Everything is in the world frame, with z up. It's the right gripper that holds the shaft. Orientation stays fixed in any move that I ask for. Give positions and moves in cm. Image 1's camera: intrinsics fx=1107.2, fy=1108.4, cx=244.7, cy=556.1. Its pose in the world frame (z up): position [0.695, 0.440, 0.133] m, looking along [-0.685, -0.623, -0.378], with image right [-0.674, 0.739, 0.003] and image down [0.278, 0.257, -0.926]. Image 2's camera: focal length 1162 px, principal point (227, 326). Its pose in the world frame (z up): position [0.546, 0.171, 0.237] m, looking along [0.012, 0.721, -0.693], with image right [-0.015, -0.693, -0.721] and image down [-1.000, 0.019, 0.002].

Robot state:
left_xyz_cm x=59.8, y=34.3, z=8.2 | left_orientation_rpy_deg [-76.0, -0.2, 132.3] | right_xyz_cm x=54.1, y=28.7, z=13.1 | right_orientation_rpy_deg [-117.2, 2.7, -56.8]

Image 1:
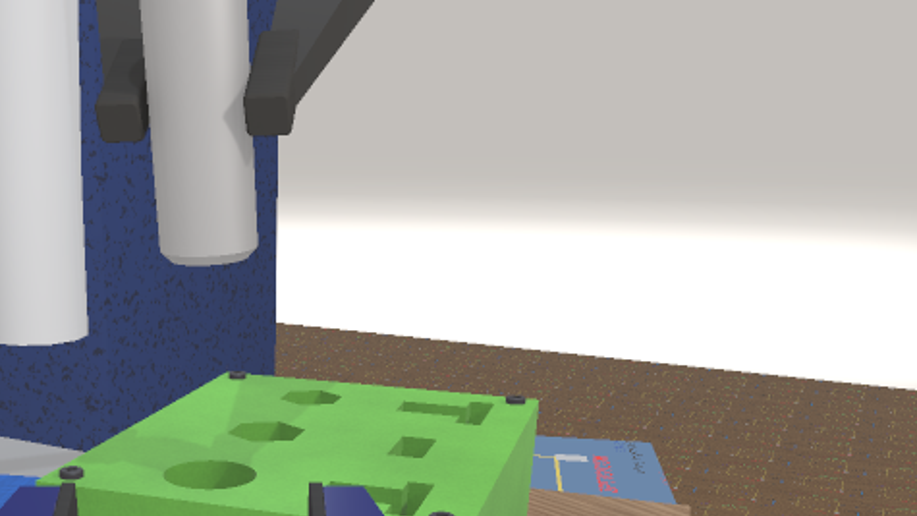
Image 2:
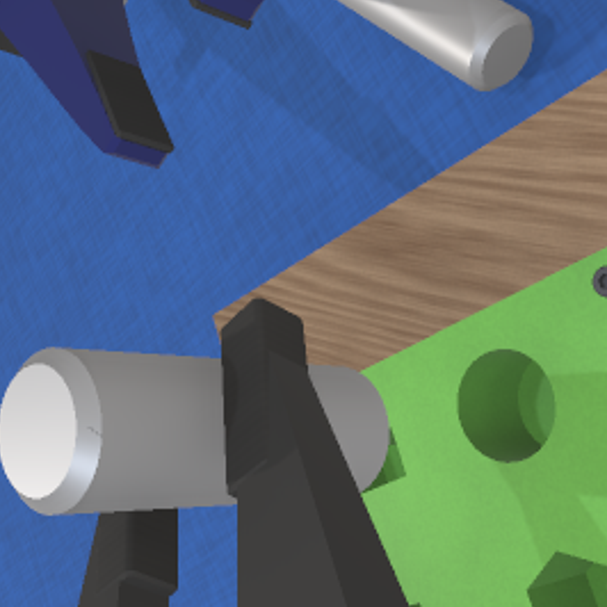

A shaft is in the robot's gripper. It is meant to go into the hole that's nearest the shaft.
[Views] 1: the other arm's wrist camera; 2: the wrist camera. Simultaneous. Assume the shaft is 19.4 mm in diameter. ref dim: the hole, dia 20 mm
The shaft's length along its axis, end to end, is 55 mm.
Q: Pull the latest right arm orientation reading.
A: [-117.2, 2.7, -56.8]
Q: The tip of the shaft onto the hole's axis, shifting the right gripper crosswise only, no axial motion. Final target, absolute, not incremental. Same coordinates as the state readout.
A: x=54.3, y=28.8, z=13.1
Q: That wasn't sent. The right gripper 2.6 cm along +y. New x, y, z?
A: x=54.1, y=31.3, z=13.1
